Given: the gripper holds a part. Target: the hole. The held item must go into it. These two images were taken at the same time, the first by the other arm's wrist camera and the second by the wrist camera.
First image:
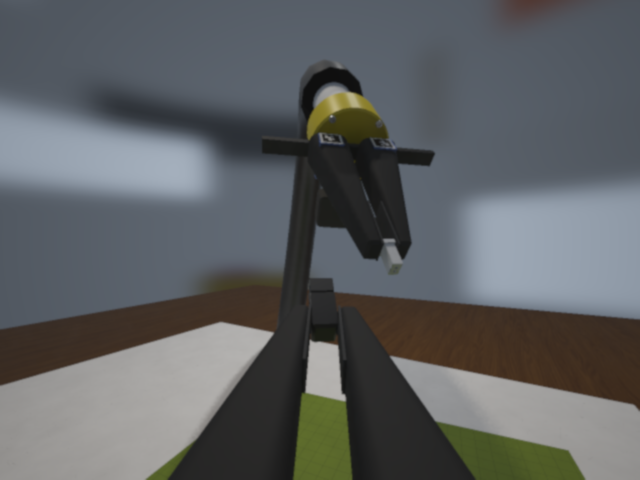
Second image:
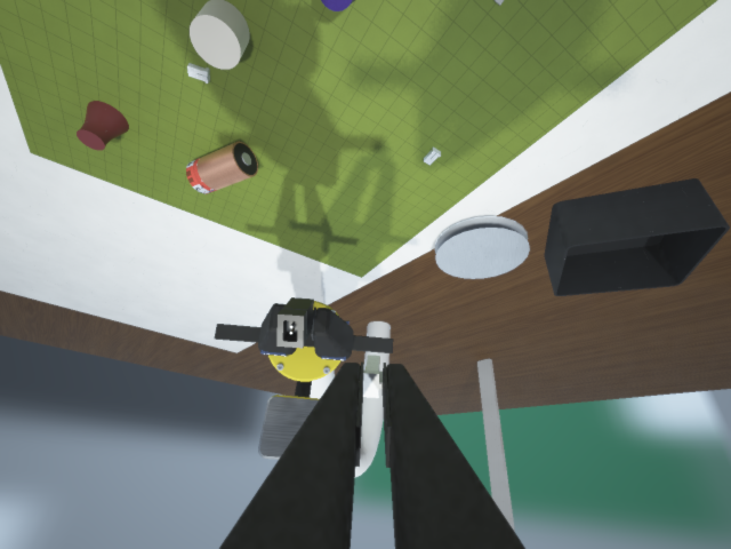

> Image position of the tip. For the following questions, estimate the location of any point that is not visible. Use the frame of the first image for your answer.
[395, 269]
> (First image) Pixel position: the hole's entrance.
[320, 287]
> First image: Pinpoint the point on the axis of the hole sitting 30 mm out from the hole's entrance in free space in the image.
[315, 242]
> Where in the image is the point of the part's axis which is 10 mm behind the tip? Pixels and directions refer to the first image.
[388, 253]
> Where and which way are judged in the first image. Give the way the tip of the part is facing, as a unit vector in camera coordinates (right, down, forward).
[0.14, 0.71, -0.69]
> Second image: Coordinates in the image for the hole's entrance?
[290, 331]
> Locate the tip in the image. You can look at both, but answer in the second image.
[373, 364]
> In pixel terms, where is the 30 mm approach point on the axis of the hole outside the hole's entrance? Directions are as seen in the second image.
[266, 370]
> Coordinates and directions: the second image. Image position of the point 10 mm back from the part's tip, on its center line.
[372, 378]
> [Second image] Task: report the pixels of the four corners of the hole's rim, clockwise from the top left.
[283, 320], [298, 321], [297, 342], [282, 341]
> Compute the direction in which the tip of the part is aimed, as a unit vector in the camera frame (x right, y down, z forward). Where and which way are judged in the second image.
[0.08, -0.25, 0.96]
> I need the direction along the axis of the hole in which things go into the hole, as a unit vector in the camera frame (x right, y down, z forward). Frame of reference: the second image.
[0.01, -0.21, 0.98]
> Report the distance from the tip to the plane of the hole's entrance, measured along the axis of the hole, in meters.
0.0005
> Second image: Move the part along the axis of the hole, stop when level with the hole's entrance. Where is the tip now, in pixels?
[373, 363]
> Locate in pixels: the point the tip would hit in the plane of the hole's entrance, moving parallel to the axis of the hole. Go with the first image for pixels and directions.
[395, 270]
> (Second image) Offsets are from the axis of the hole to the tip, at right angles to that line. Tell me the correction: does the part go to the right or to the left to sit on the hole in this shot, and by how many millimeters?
To the left, 34.7 millimeters
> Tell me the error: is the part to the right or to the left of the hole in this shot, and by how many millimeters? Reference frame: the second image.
To the right, 34.7 millimeters
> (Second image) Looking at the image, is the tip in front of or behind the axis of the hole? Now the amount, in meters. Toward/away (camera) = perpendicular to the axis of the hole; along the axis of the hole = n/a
0.0047 m behind
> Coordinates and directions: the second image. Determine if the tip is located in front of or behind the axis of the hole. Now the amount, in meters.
0.0047 m behind
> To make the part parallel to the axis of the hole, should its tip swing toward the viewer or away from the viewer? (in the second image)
Away
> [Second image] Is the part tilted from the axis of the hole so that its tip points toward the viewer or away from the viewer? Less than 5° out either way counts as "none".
none
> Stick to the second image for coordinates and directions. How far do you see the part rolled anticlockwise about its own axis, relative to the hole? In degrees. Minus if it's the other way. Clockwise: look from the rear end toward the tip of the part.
+3
